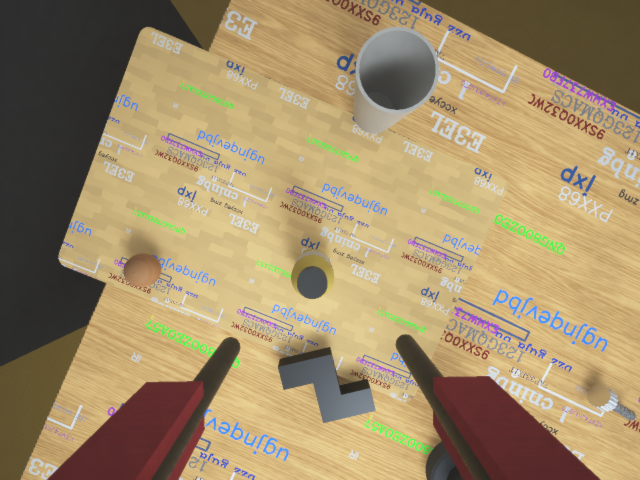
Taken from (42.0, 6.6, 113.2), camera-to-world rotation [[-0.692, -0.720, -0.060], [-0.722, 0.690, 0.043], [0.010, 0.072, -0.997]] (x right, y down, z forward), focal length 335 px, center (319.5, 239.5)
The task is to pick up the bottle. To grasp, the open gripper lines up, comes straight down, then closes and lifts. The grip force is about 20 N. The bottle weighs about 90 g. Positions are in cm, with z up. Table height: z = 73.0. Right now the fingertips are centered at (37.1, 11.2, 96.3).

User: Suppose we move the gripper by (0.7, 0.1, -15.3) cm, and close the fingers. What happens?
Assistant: It's held firmly, and lifts cleanly.

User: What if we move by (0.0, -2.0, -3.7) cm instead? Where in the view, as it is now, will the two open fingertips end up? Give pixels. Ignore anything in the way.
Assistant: (277, 301) and (405, 299)

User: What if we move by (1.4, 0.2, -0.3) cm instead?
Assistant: (219, 328) and (372, 325)

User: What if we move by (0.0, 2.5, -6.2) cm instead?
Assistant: (235, 336) and (348, 334)

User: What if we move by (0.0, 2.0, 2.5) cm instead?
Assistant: (196, 398) and (375, 395)
